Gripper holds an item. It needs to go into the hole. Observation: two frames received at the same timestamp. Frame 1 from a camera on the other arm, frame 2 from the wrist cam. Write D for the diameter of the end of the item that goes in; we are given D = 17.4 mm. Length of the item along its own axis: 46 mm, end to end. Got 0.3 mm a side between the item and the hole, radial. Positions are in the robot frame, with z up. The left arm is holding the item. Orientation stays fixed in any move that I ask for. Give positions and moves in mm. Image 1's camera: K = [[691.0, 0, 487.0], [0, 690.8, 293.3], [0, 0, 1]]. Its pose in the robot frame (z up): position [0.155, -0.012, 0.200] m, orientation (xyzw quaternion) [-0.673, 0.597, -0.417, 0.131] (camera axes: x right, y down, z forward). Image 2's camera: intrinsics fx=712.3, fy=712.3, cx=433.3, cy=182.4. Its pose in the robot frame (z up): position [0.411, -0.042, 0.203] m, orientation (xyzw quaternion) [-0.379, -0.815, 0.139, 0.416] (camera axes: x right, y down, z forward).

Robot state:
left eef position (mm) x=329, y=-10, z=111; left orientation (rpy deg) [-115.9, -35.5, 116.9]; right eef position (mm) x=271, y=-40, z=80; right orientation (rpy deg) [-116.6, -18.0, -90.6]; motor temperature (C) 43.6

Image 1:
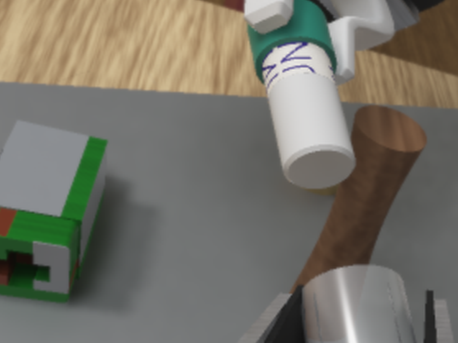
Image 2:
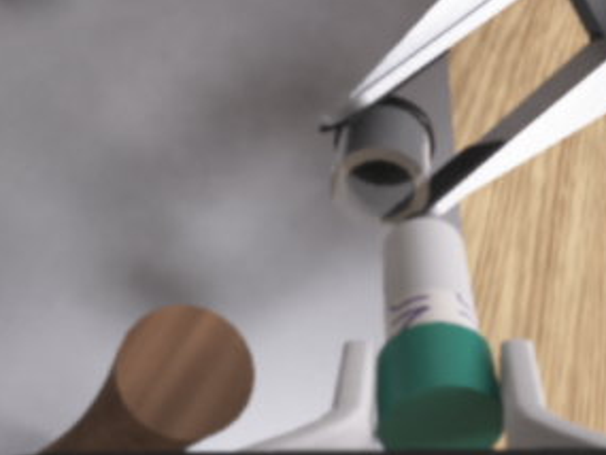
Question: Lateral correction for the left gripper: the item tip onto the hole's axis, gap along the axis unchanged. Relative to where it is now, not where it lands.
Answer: x=4, y=-5, z=-10

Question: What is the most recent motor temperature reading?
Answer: 43.6 C
